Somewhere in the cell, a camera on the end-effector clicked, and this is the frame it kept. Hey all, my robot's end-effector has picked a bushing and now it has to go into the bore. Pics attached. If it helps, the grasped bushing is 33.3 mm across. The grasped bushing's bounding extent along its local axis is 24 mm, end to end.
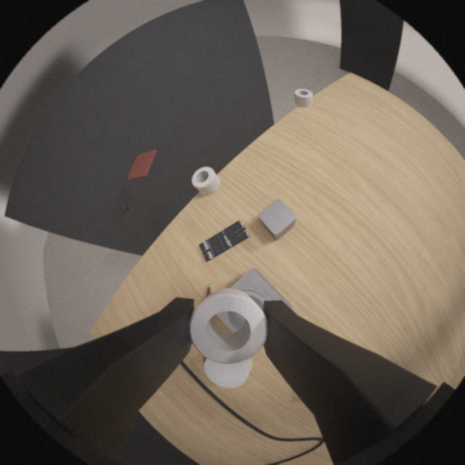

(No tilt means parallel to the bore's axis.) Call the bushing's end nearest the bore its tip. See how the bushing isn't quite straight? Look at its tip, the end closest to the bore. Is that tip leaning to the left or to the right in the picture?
Left
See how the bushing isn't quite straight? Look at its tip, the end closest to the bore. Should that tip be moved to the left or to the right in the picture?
Right
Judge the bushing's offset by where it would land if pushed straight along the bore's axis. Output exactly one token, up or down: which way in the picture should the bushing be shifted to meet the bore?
down
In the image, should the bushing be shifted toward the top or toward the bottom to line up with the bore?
Toward the bottom
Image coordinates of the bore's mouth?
(246, 314)
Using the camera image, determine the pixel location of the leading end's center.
(228, 317)
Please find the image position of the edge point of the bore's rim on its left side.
(227, 312)
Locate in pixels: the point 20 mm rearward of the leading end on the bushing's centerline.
(228, 329)
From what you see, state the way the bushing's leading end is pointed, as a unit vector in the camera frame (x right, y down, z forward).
[-0.02, 0.24, 0.97]
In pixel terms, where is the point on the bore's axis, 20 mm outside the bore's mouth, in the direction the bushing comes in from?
(240, 319)
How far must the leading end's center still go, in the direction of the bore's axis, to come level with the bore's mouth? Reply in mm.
Unclear from this far: roughly 44 to 60 mm. A closer look would help.
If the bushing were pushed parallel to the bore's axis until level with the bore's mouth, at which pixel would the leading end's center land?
(248, 303)
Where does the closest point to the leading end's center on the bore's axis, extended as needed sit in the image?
(225, 333)
